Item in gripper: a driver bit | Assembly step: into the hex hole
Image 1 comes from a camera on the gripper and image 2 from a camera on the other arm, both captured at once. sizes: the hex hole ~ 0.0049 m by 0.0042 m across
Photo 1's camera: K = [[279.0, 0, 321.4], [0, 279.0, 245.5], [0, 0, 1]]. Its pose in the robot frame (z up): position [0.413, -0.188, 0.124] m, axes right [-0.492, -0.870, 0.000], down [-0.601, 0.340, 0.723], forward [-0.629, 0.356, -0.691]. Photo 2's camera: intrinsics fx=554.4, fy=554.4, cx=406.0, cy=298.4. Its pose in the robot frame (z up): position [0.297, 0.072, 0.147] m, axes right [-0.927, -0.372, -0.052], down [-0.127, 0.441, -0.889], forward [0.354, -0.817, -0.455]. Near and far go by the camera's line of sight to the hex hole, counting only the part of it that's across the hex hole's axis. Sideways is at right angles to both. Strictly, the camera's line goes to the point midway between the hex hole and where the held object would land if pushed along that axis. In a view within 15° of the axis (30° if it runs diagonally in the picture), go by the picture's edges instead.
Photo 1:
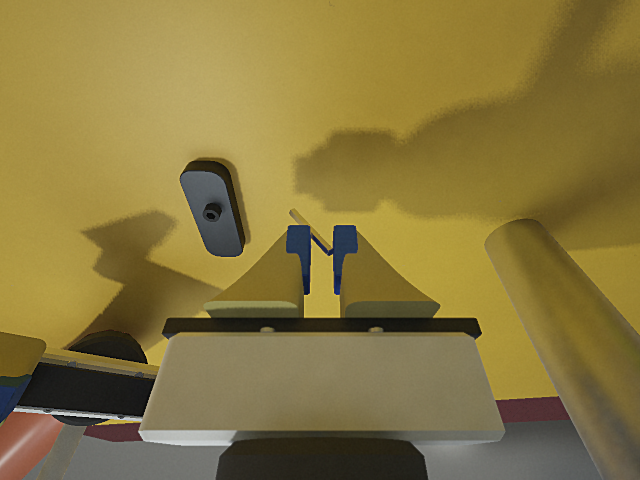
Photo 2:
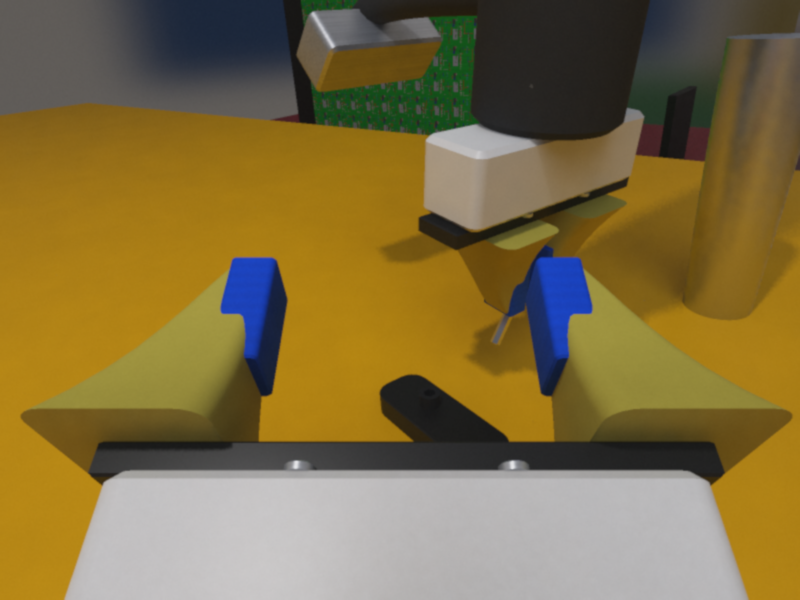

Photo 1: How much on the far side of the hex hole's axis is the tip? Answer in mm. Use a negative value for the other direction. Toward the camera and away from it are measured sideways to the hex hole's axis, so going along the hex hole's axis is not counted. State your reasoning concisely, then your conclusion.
Photo 1: tip at (292,211), hex hole at (210,216)
Photo 2: tip at (494,343), hex hole at (429,392)
Let g be the gap along the axis, d the offset away from photo 1's camera, and s the offset to the right in photo 1
s ≈ 37.3 mm
In photo 1 it looks -16.9 mm out along the axis: 0.7 g + 0.7 d - 0.12 s = -16.9
In photo 2 it looks 20.3 mm out along the axis: 0.8 g - 0.57 d + 0.18 s = 20.3
Solving: g = 2.5 mm, d = -20.3 mm
Answer: -20.3
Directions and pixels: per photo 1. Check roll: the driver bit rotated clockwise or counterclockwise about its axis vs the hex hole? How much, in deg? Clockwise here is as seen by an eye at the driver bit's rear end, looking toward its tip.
Can't tell exactly from this view: somewhere between 13 degrees clockwise and 19 degrees counterclockwise. A closer look or another angle would help.
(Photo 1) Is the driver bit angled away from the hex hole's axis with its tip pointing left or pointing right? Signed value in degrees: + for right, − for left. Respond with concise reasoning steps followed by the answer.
Tip at (292,211)
30 mm back along its center line: (327,249)
If it were straight, that would be at (287,257)
The difference has a component of 36.4 px right
At about 2.3 px/mm, that's 36.4 / 2.3 = 15.8 mm
Its rear end leans asin(15.8 / 30) = 32° that way, so its tip points left
Answer: -32
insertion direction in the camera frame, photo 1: [0.00, -0.72, 0.69]
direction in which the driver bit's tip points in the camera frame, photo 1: [-0.56, -0.61, 0.56]
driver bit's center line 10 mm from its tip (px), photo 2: (504,322)
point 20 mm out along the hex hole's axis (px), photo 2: (427,349)
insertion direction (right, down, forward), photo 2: [0.05, 0.89, 0.46]
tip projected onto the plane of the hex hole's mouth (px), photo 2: (494,348)
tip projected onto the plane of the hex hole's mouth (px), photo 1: (292,208)
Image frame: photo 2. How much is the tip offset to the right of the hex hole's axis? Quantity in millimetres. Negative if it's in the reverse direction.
+27.0
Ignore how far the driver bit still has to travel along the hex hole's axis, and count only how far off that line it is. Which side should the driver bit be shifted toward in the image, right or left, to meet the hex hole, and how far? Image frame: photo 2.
Left, 27.0 mm
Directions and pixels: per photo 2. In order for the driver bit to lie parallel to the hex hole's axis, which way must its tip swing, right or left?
right
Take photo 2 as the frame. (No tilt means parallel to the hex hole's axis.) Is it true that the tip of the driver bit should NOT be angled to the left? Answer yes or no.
yes
